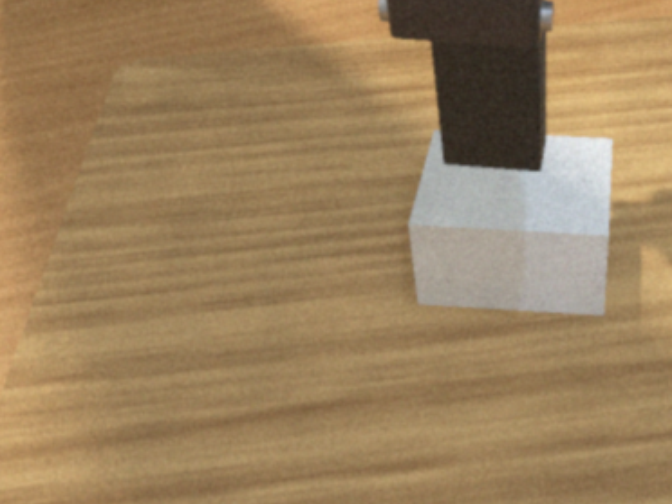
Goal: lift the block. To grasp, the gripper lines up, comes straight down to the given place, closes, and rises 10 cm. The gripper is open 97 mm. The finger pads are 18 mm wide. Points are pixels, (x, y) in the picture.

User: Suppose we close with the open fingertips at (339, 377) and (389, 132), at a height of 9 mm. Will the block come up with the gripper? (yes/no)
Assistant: no
